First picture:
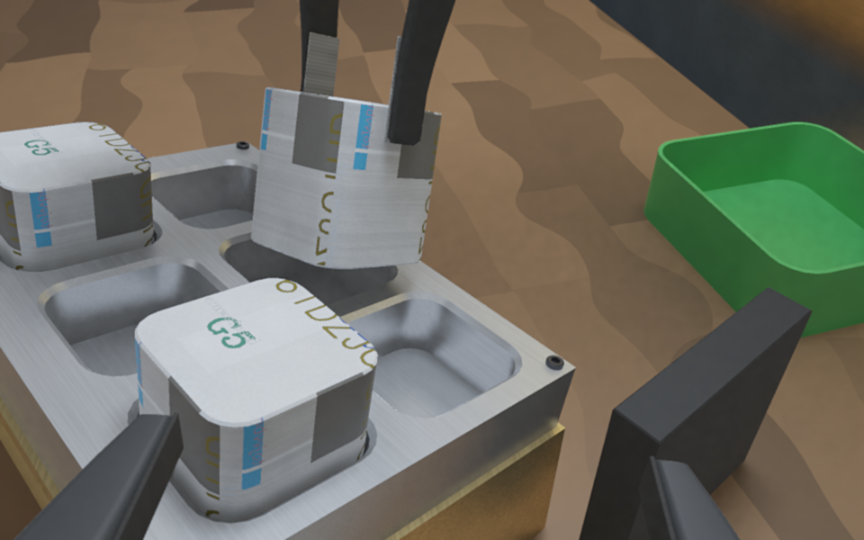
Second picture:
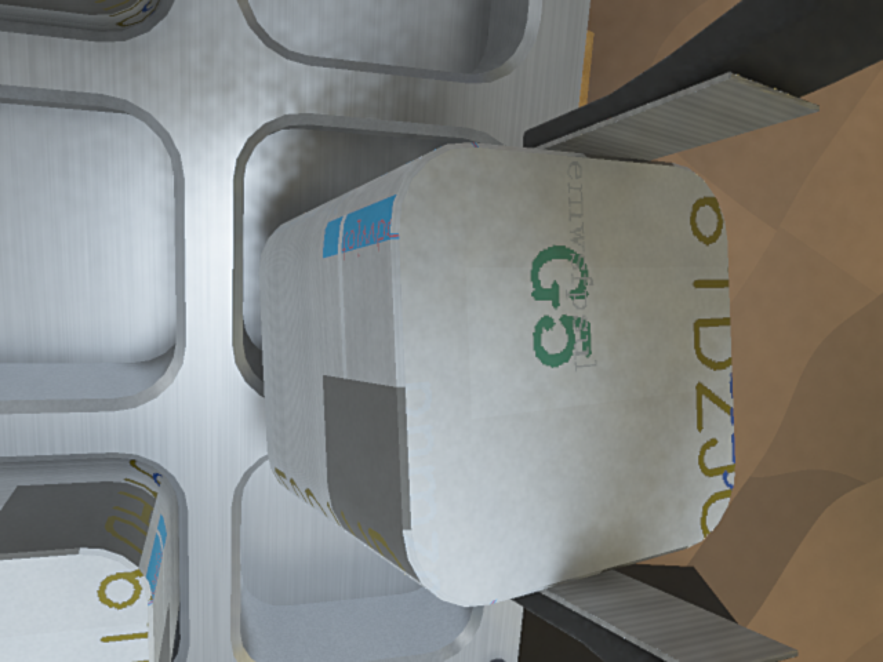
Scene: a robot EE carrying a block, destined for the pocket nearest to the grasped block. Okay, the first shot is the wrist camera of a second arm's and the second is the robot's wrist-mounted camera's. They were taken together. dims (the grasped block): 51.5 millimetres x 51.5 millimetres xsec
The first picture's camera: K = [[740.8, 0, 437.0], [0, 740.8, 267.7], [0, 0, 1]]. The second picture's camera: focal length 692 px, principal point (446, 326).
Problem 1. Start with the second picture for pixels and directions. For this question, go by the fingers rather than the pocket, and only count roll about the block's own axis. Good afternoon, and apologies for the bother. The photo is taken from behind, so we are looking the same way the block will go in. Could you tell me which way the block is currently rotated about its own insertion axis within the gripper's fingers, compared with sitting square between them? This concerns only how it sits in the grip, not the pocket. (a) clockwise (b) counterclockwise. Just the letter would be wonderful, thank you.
b
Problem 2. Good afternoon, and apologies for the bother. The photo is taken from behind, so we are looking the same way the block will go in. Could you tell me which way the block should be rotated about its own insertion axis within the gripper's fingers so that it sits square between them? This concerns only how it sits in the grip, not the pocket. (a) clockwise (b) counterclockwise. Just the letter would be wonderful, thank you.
a
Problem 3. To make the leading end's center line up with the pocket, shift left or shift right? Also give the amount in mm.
0.3 mm left
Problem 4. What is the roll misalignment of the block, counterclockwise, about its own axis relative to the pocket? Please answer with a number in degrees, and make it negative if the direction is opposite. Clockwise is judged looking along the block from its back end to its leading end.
1
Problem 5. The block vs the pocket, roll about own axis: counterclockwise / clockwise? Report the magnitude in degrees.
1 degree counterclockwise
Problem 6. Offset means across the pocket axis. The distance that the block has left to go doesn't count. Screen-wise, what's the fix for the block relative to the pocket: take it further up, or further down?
Take it further up on the screen.
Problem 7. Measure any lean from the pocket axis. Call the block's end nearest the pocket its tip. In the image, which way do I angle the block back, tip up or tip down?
Tip up
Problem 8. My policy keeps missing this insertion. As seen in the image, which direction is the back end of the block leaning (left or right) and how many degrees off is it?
Right, 14 degrees
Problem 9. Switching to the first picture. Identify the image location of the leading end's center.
(336, 250)
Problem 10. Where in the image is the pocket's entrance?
(309, 259)
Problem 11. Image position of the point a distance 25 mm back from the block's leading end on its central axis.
(344, 185)
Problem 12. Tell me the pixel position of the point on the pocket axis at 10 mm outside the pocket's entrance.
(311, 237)
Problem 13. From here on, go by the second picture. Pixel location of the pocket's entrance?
(382, 269)
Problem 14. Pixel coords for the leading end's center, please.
(396, 352)
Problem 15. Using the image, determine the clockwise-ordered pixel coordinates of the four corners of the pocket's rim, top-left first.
(244, 118), (519, 142), (496, 393), (242, 399)
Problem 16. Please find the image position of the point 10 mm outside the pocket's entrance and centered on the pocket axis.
(392, 277)
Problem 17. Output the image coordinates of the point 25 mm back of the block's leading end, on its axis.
(462, 356)
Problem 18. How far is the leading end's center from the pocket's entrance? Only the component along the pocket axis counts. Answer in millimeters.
11.3 mm
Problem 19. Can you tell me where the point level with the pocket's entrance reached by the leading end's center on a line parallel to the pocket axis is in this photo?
(385, 337)
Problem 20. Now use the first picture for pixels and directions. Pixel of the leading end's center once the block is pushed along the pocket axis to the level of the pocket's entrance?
(334, 275)
